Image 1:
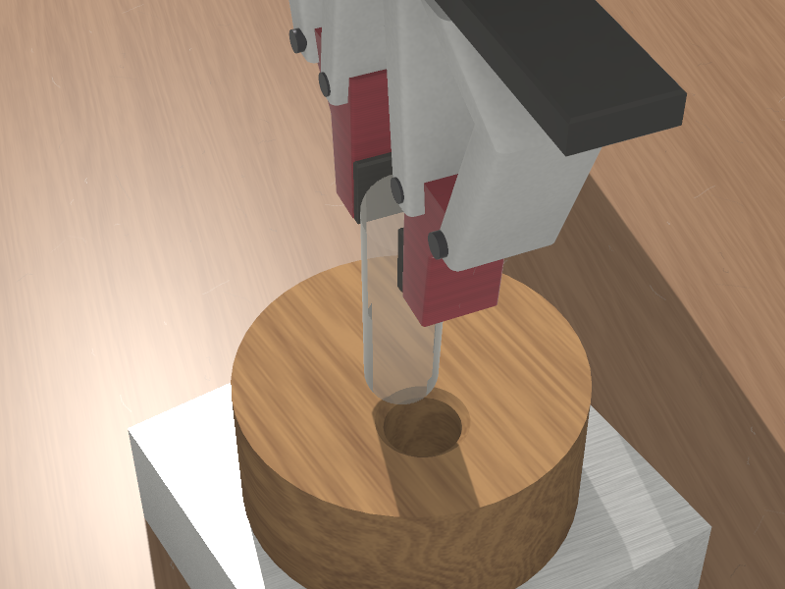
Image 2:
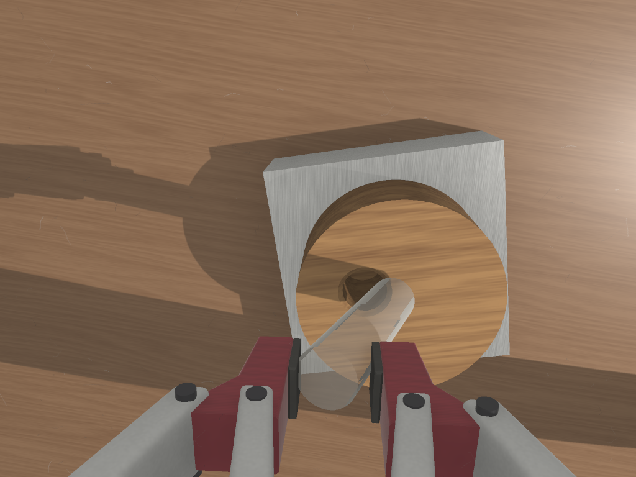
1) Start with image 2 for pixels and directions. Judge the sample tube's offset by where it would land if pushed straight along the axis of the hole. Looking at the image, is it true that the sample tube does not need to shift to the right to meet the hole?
Yes
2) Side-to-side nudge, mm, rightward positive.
-10.4 mm
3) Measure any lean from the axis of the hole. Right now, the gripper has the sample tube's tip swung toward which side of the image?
Right
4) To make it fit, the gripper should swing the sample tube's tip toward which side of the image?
Left
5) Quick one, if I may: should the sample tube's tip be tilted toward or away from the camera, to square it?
Toward
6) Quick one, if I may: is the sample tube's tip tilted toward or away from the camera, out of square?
Away
